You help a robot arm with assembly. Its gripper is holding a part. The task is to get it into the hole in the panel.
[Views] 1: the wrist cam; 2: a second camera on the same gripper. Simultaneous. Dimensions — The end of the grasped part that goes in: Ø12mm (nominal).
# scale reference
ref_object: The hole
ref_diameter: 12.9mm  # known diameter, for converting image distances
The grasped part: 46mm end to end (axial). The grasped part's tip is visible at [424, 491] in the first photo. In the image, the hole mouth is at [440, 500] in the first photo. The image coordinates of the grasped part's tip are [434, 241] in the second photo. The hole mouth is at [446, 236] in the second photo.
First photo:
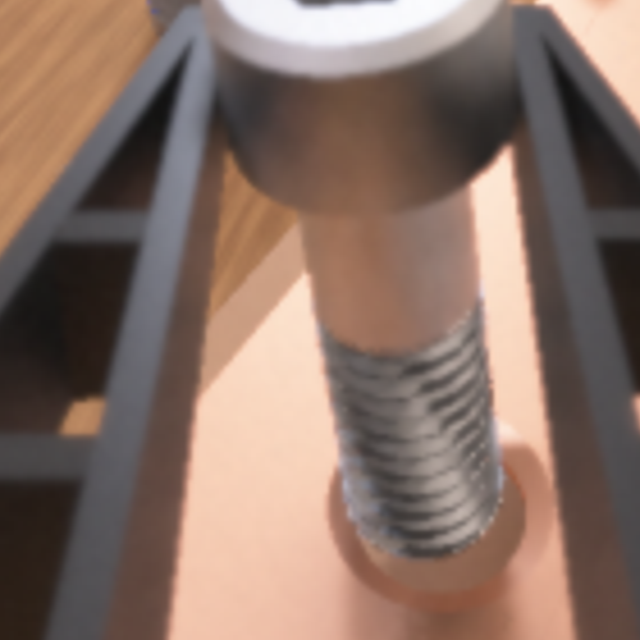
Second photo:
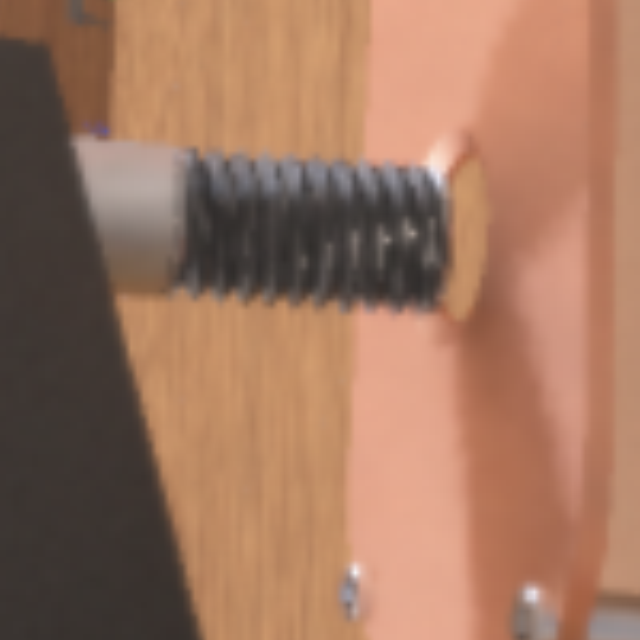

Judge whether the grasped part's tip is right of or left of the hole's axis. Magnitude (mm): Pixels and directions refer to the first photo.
1.1 mm left
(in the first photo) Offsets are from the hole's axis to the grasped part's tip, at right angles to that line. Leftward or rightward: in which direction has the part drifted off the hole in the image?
Leftward
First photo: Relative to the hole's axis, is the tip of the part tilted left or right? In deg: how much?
4° right
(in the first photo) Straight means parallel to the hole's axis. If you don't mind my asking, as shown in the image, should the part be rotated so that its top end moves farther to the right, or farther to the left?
Its top end should move 4° farther to the right.
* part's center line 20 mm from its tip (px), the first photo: [397, 290]
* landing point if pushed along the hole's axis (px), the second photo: [440, 242]
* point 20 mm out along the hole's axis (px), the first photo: [433, 297]
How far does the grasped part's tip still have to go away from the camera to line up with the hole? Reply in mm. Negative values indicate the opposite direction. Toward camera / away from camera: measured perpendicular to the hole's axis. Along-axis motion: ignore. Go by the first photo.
-0.3
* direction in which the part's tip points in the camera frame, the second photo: [1.00, 0.08, 0.05]
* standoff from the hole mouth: 0.5 mm
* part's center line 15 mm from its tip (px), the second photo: [240, 226]
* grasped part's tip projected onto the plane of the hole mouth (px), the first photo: [425, 496]
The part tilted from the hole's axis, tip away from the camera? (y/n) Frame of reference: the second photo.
no
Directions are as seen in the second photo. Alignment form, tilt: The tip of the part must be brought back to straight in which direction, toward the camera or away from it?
The tip must be brought back 3° away from the camera.
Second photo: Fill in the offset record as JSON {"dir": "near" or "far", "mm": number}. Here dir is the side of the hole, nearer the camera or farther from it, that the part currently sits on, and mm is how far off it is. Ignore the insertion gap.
{"dir": "far", "mm": 1.1}
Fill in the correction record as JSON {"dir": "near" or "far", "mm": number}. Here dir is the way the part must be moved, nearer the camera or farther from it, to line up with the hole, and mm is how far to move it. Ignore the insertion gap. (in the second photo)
{"dir": "near", "mm": 1.1}
